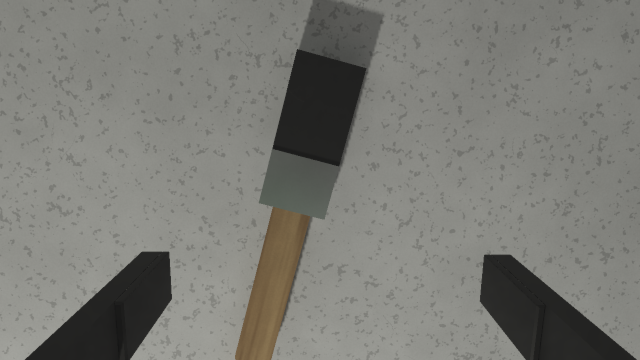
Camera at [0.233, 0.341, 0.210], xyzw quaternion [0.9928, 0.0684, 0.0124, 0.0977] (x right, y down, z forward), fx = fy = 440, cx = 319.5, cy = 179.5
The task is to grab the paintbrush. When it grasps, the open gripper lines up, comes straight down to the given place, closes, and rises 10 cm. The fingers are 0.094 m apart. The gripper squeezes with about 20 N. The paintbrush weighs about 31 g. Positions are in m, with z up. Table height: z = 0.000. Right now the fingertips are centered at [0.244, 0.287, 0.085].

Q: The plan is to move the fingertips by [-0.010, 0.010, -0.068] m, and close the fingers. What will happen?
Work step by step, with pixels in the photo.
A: Open fingertips: [199, 189] and [408, 191]
Their height above the table: 0.017 m
Way in: clear.
Between the pads: nothing. They close 0.004 m short of it.
Answer: The fingers miss it, and close on air.

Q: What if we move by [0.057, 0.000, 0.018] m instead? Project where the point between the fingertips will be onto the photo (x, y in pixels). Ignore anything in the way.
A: [537, 330]

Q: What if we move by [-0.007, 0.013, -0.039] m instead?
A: [311, 202]

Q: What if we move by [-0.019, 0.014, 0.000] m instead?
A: [268, 223]

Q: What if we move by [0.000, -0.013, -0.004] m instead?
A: [320, 308]

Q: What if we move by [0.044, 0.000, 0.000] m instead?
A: [468, 294]

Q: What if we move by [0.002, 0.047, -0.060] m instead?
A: [343, 113]
